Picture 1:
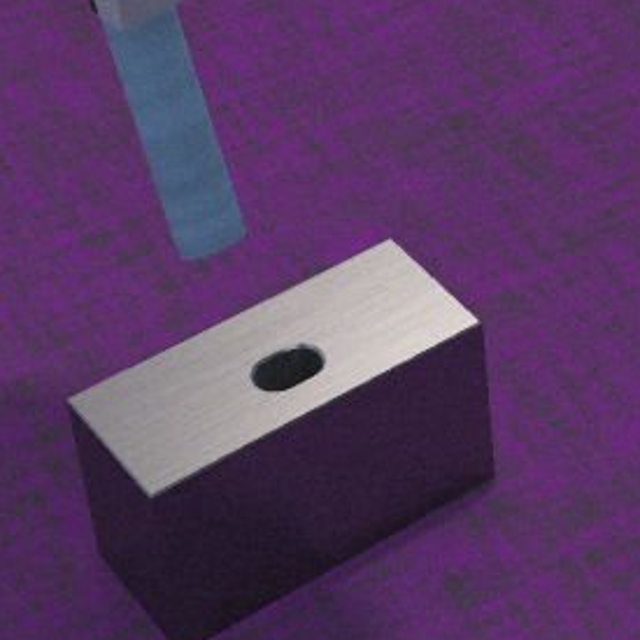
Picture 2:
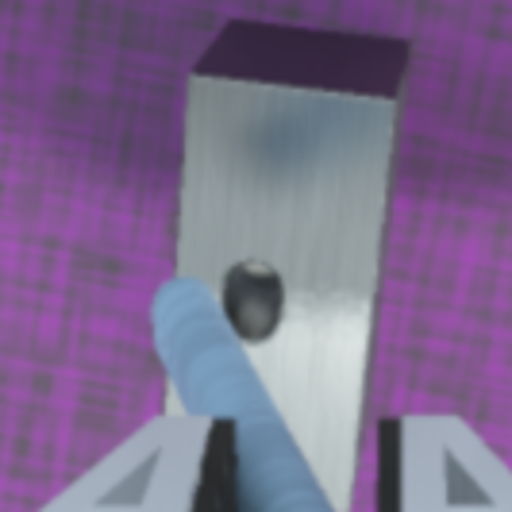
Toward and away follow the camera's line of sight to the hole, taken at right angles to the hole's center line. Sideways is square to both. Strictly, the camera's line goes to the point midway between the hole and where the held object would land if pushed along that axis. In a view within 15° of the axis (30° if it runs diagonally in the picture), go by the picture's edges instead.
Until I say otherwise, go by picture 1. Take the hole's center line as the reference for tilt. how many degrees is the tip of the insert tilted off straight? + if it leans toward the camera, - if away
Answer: +20.0°
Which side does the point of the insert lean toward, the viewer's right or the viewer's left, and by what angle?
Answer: The viewer's right, 8.5°
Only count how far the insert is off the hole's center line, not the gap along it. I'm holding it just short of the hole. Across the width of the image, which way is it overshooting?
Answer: To the left.
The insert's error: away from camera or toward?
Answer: Toward the camera.
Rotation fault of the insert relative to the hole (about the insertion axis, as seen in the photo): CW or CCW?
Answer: CCW
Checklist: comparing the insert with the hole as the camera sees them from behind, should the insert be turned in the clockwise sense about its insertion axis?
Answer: Yes
